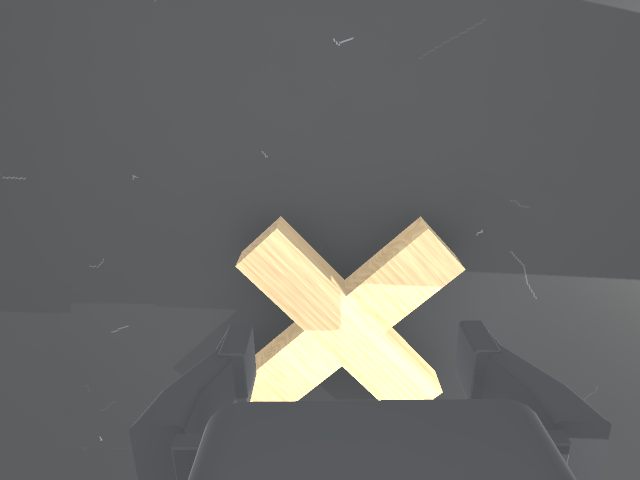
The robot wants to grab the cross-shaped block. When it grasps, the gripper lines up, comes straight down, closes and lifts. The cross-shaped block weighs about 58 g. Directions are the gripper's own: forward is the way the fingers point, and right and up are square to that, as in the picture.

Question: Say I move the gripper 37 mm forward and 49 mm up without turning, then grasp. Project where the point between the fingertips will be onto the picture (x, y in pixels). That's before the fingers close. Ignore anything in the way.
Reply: (349, 205)

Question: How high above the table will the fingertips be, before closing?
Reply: 10 mm

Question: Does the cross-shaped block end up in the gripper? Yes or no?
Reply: No

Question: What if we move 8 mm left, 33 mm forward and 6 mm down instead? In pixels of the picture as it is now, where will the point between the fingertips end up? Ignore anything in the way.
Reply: (334, 321)
